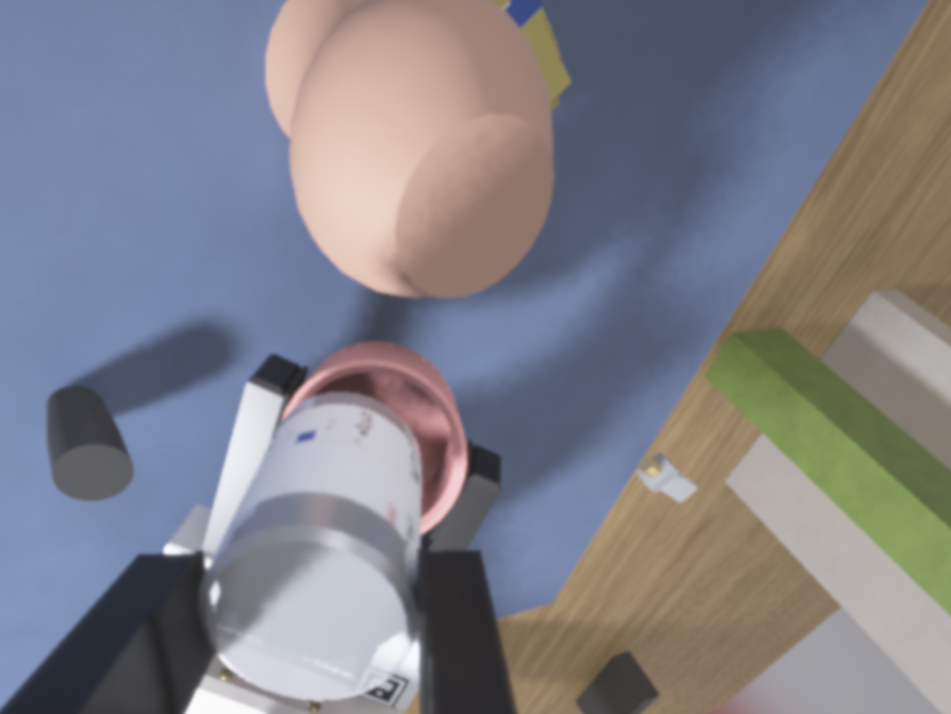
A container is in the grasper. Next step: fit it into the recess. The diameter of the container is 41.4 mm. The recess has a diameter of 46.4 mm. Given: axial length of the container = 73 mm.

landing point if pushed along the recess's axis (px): [347, 460]
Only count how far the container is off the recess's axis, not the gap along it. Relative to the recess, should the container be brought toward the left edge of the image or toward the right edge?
It should be brought toward the right edge.
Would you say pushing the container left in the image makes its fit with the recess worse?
Yes
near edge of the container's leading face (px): [361, 399]
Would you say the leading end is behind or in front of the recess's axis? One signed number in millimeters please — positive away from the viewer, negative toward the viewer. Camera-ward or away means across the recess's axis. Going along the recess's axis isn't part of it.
2.3
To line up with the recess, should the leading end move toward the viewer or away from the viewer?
toward
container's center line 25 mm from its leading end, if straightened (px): [337, 493]
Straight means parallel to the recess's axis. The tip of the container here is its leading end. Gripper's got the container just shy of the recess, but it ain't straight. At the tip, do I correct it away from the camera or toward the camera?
Away
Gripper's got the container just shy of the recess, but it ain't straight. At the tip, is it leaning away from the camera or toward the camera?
Toward
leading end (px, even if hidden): [346, 463]
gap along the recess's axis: 3.1 mm
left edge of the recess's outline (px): [289, 437]
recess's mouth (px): [371, 458]
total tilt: 8°
